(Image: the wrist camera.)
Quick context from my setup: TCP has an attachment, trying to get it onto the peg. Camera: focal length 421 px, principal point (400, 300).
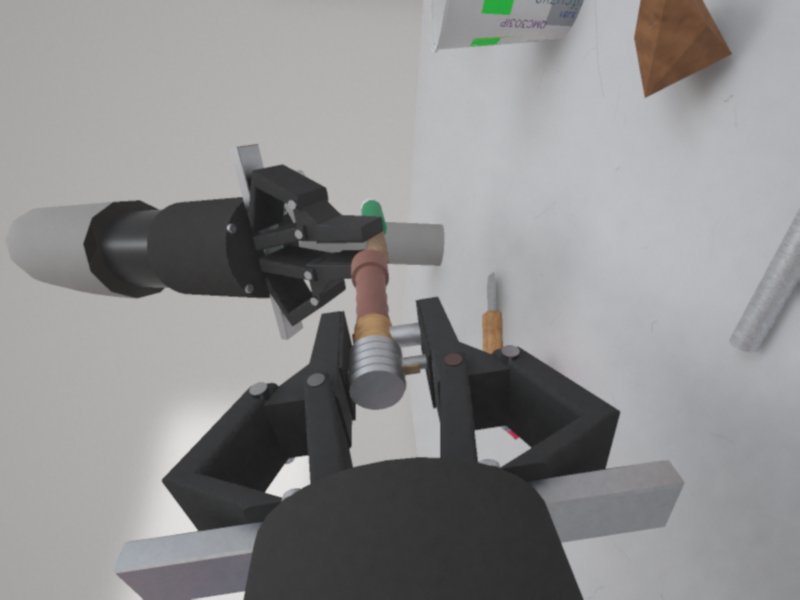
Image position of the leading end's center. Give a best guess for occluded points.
(369, 265)
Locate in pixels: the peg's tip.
(378, 257)
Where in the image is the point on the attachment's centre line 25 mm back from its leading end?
(371, 296)
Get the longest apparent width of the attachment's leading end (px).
36 px
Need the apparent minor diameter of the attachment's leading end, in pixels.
31 px
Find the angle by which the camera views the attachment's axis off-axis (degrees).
29°
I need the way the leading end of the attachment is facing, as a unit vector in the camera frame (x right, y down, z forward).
[-0.09, -0.55, 0.83]
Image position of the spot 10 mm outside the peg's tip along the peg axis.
(379, 263)
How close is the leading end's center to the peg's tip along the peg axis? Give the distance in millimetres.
11 mm
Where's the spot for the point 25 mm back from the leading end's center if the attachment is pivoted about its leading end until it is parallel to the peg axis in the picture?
(370, 284)
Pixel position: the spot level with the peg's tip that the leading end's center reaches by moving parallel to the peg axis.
(369, 258)
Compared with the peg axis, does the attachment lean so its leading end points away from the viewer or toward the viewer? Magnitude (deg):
Toward, 12°
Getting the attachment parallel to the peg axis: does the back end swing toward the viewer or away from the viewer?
Toward
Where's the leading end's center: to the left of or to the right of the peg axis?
Left
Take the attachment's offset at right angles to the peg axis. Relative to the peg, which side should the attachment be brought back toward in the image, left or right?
Right
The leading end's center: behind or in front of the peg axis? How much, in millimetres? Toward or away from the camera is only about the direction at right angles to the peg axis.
0 mm
